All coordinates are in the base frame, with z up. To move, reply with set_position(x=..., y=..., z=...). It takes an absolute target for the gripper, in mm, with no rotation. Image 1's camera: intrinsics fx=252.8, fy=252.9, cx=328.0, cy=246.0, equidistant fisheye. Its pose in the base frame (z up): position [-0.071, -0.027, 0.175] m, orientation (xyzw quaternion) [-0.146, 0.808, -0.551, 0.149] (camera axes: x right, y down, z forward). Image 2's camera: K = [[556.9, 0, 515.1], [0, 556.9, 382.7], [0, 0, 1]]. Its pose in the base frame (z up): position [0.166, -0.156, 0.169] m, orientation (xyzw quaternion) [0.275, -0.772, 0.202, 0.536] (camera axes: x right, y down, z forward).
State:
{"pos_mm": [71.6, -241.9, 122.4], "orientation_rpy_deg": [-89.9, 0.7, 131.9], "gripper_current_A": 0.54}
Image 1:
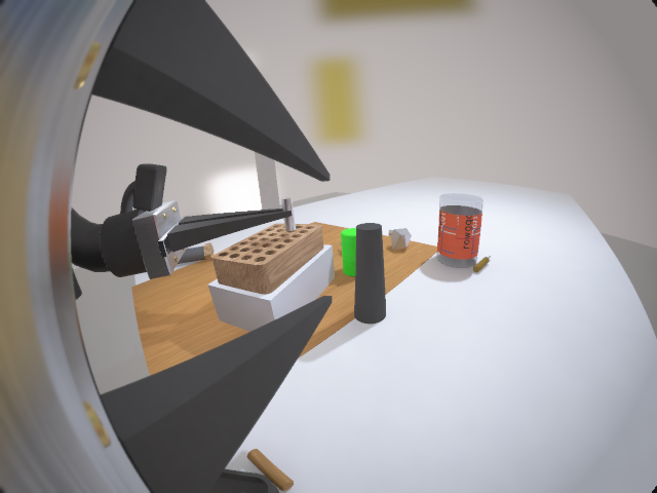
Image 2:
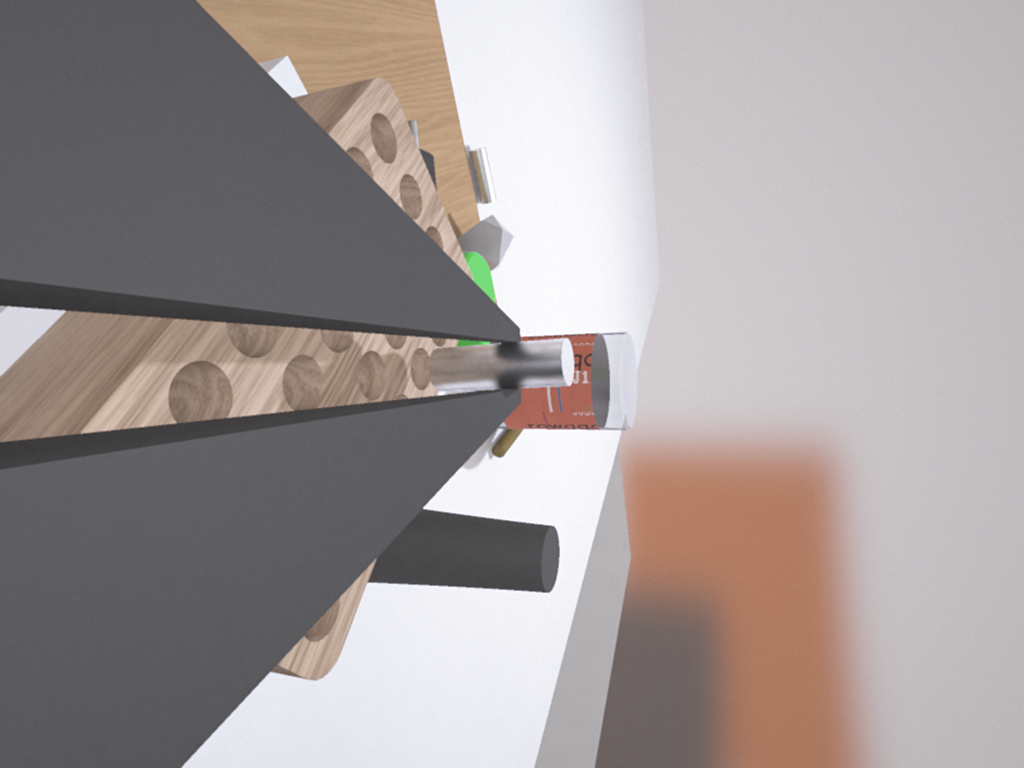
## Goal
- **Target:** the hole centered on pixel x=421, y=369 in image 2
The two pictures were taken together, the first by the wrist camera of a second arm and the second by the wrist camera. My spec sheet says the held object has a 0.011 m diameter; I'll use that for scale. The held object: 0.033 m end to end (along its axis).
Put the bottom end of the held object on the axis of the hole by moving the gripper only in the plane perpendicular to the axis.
set_position(x=67.7, y=-245.9, z=122.4)
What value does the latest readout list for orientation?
[-89.9, 0.7, 131.9]
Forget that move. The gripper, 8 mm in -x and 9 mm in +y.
set_position(x=63.6, y=-232.9, z=122.4)
